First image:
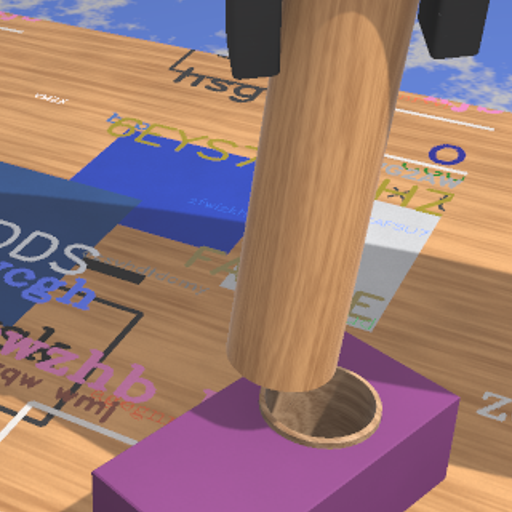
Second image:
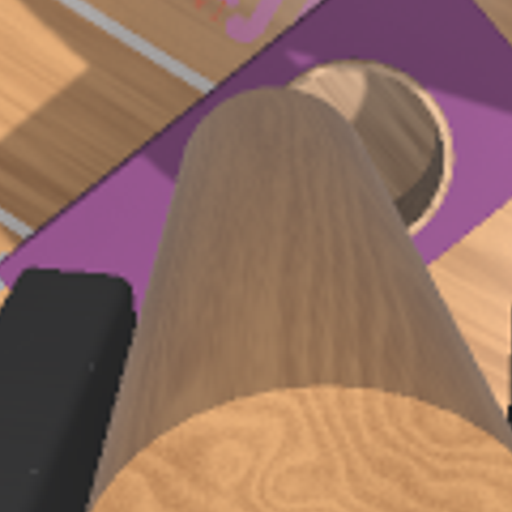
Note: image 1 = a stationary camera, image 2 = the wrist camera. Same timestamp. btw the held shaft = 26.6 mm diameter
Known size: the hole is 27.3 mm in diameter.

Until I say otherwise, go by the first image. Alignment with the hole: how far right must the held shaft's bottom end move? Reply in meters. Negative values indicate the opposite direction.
0.010
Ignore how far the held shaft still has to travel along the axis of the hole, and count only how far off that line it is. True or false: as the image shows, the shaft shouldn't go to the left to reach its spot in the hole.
True
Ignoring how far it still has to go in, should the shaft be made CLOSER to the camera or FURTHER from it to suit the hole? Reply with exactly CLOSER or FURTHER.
FURTHER
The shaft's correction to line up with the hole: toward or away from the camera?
Away
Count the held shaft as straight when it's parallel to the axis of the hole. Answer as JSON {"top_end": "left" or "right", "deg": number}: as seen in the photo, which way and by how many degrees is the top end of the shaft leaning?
{"top_end": "right", "deg": 5.2}
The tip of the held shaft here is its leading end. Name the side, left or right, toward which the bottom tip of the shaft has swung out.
left
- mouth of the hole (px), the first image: (320, 400)
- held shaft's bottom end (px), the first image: (280, 355)
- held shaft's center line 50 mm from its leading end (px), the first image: (315, 178)
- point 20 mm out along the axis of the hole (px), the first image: (326, 336)
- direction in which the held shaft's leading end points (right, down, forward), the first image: [-0.05, 0.85, 0.52]
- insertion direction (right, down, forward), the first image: [0.04, 0.85, 0.52]
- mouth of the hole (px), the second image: (354, 158)
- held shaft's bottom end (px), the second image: (275, 180)
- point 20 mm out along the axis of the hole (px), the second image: (351, 184)
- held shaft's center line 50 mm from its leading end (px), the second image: (285, 272)
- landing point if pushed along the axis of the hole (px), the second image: (282, 161)
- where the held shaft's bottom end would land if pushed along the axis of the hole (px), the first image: (277, 402)
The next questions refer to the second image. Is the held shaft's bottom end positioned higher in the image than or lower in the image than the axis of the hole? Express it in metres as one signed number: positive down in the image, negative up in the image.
0.001
